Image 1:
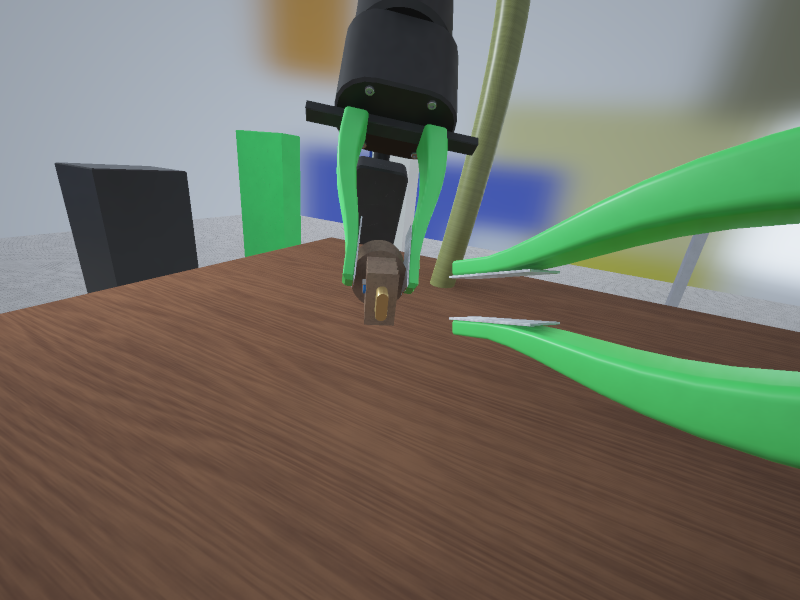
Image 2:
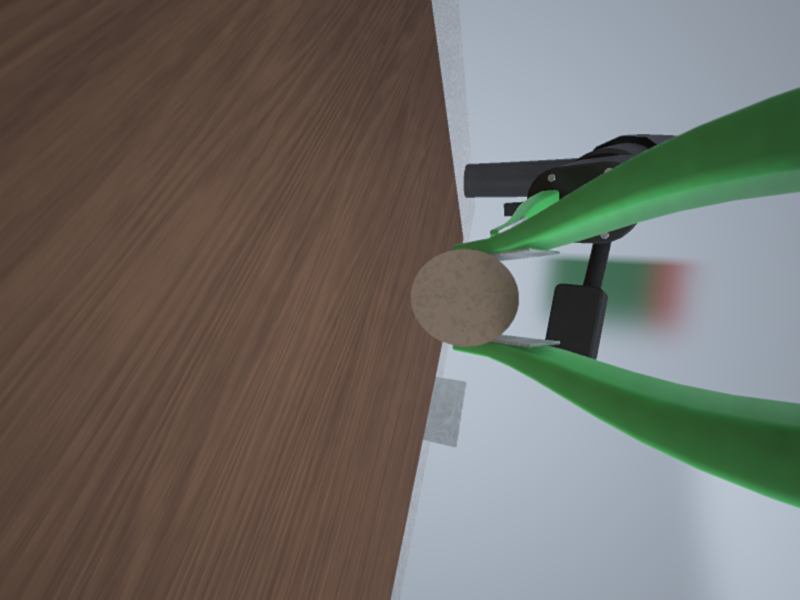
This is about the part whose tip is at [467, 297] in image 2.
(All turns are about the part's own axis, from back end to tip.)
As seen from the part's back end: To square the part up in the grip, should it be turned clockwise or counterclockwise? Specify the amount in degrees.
Counterclockwise, 5°
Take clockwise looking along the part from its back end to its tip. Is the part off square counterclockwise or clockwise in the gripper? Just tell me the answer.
Clockwise
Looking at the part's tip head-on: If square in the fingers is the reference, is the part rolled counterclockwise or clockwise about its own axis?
Counterclockwise
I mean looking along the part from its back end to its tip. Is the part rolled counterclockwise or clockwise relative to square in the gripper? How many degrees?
Clockwise, 5°
